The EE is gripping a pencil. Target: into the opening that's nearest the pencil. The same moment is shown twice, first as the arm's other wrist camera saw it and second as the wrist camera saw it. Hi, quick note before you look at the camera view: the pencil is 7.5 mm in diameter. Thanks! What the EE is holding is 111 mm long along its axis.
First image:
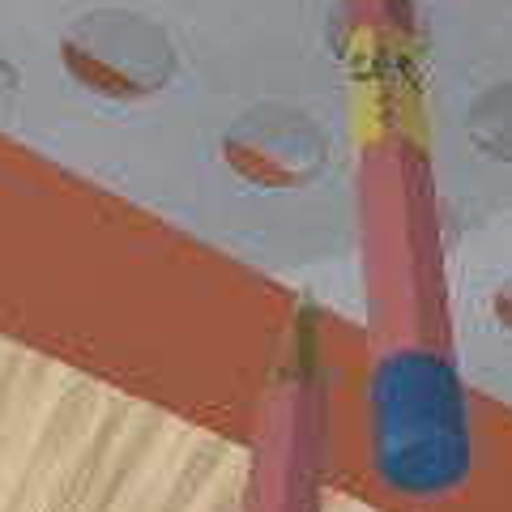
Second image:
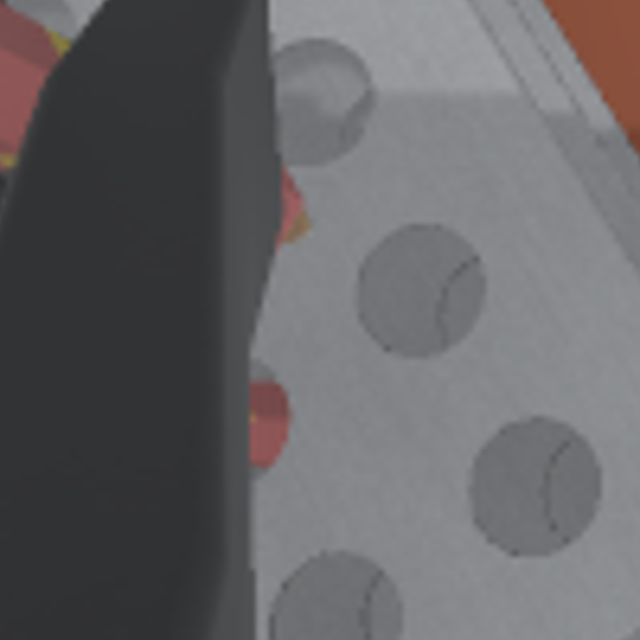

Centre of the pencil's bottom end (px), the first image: [307, 288]
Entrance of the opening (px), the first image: [275, 146]
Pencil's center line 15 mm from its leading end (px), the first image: [295, 388]
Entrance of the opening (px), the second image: [420, 290]
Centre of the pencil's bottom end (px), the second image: [307, 231]
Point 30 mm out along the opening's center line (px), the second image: [299, 257]
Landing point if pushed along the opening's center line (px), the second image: [398, 259]
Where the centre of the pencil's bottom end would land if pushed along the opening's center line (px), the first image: [301, 160]
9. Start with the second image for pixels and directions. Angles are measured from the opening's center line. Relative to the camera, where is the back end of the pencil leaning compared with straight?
Toward the camera
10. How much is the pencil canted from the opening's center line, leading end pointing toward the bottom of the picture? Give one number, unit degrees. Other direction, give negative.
2
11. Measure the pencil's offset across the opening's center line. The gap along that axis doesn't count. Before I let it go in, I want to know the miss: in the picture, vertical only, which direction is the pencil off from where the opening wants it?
Up
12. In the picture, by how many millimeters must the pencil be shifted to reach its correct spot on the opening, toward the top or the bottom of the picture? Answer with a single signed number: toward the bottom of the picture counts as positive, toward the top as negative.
+1.9 mm
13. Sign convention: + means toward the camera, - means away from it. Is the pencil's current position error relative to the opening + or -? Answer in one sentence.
The error is -.
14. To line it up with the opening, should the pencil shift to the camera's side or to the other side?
the camera's side
